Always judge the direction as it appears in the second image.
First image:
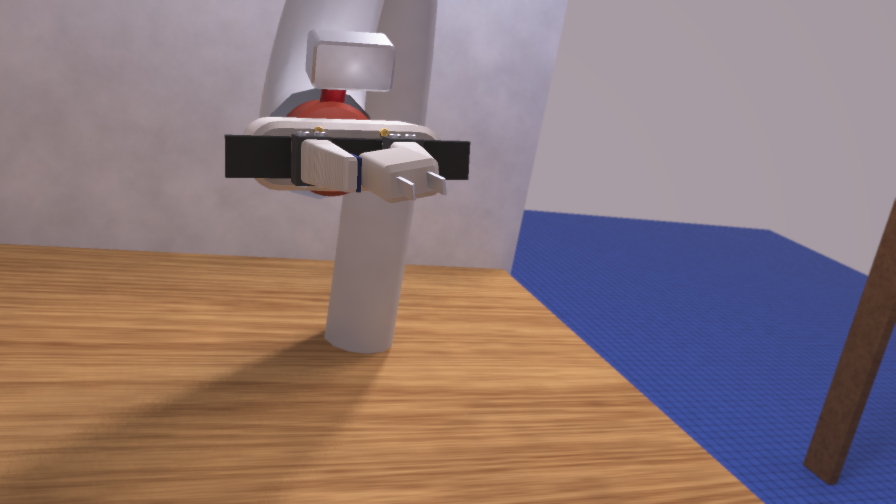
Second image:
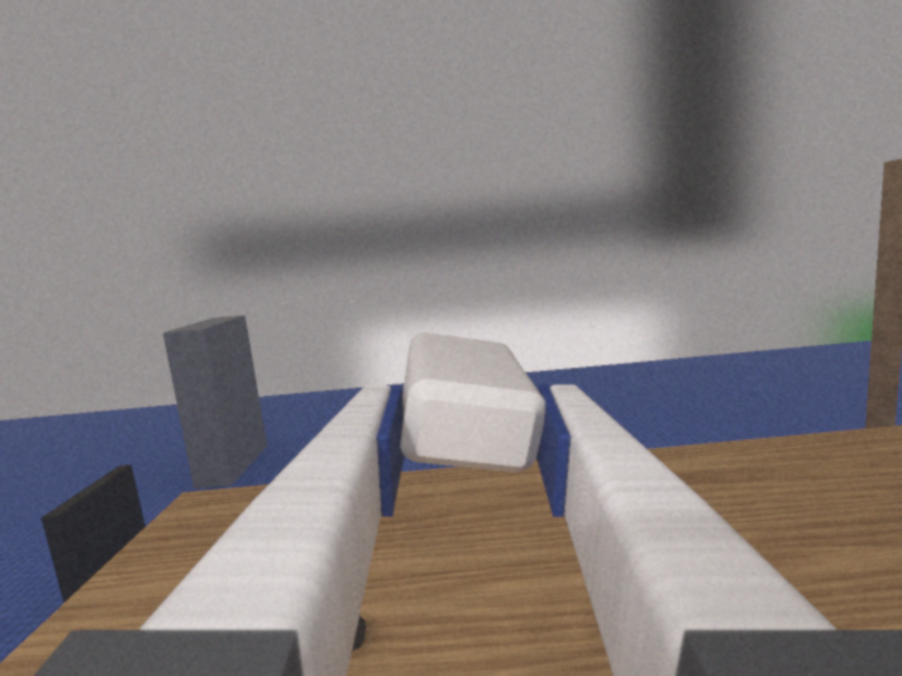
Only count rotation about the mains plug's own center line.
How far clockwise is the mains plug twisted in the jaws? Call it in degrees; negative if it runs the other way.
9

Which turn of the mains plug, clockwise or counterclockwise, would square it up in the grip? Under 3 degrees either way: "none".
Counterclockwise
